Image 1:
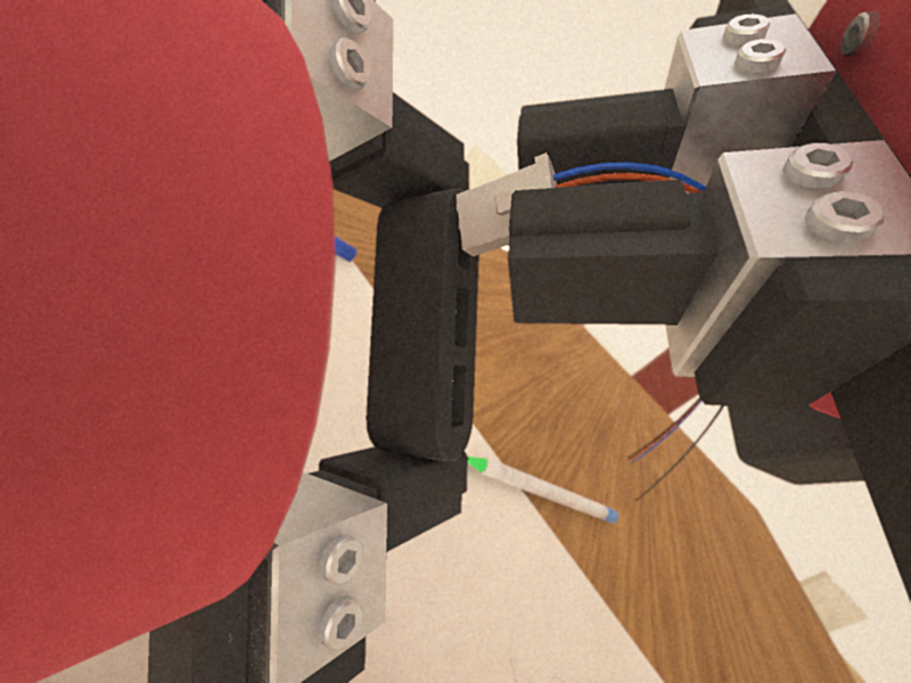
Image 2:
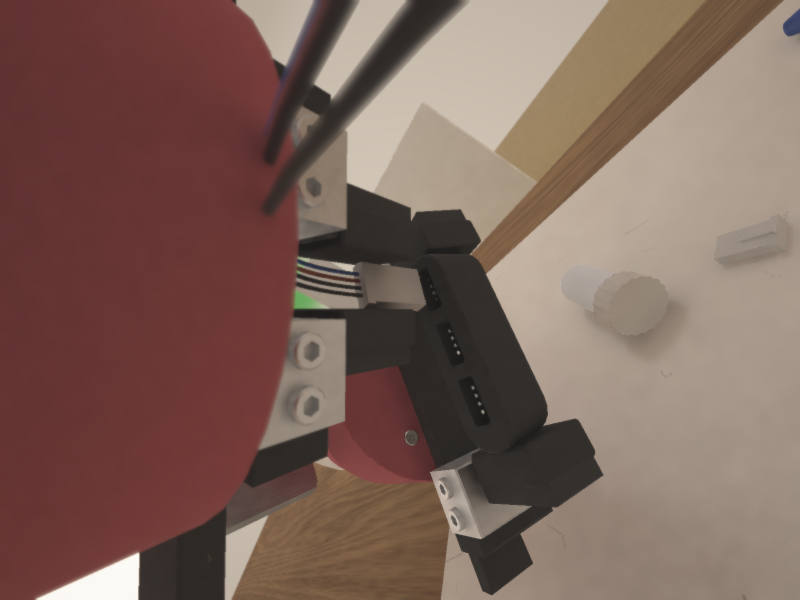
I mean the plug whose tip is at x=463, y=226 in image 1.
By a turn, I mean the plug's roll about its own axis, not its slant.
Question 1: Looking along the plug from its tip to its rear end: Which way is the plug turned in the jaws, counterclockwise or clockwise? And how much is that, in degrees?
26° clockwise

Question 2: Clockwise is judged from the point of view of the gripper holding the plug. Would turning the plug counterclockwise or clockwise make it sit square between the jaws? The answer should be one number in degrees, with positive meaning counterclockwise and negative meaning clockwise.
-26

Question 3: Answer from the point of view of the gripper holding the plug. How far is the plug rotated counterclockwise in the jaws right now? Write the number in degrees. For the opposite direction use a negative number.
+26

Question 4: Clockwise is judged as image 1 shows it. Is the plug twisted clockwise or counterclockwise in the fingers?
counterclockwise

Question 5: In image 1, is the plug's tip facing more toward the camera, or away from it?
away
